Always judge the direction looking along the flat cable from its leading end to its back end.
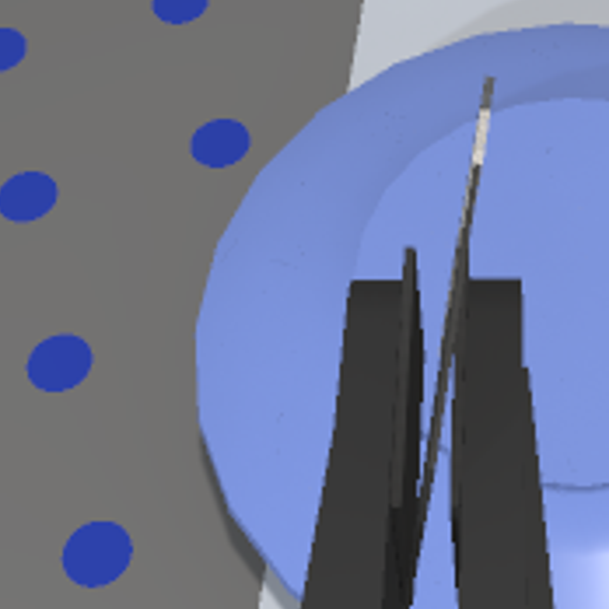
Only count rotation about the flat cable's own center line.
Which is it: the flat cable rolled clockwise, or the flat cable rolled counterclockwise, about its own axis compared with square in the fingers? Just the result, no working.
counterclockwise
